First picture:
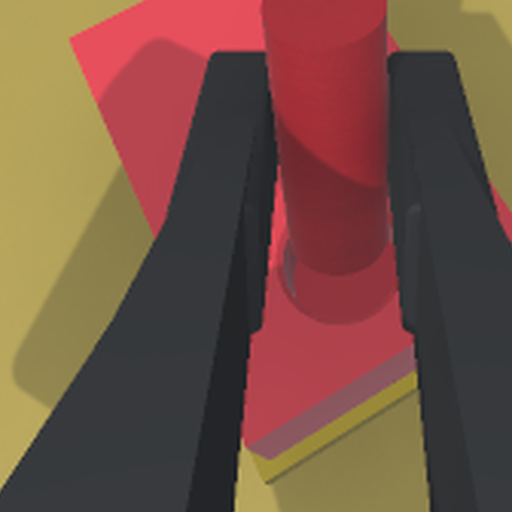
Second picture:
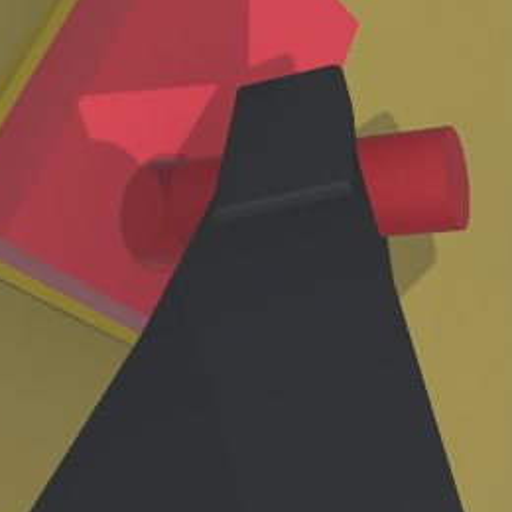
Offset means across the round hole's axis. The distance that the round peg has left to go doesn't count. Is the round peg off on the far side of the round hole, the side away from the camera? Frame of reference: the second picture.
Yes

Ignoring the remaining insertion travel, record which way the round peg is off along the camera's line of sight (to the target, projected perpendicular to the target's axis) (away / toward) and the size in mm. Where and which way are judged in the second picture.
Away, 2.0 mm

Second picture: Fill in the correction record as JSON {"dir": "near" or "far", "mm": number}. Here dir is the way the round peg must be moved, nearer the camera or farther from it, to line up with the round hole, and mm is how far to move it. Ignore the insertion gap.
{"dir": "near", "mm": 2.0}

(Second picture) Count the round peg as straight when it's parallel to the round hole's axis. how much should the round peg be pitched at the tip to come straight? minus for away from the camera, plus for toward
-17.3°

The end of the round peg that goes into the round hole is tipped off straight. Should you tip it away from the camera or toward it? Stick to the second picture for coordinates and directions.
away

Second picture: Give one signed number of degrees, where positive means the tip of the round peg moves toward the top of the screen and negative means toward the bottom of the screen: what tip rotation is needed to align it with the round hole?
8.9

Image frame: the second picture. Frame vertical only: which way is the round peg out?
Toward the top

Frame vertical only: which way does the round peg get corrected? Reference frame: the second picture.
Toward the bottom
